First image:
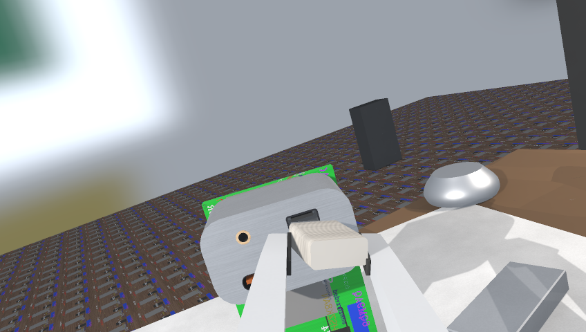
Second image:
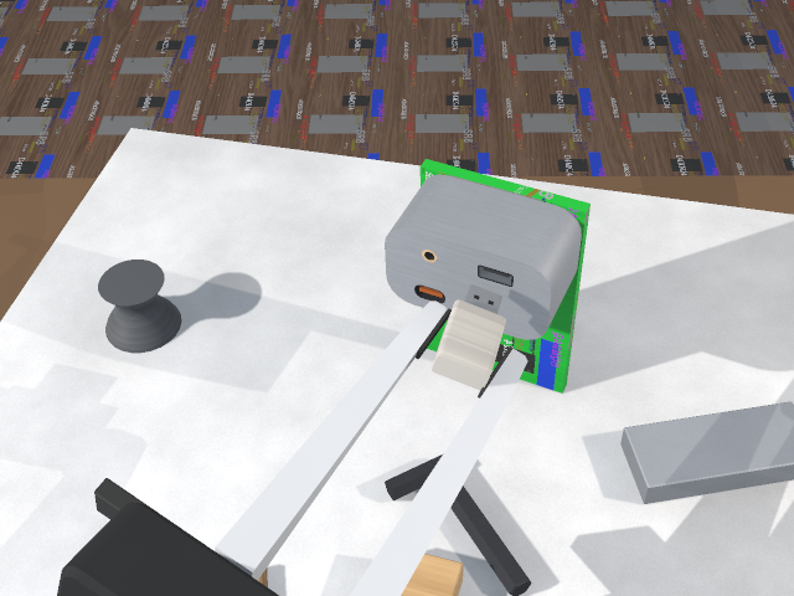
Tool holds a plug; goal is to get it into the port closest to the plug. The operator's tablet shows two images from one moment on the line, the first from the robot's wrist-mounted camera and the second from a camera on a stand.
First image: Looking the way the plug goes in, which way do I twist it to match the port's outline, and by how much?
Counterclockwise, 16°
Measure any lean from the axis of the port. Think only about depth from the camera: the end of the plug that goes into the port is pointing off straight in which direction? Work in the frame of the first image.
Away from the camera
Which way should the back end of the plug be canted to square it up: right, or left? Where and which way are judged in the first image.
It should be canted left.
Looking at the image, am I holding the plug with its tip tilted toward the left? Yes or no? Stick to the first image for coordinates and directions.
Yes
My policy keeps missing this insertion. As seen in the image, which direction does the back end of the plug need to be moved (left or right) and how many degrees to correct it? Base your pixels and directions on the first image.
Left, 10 degrees
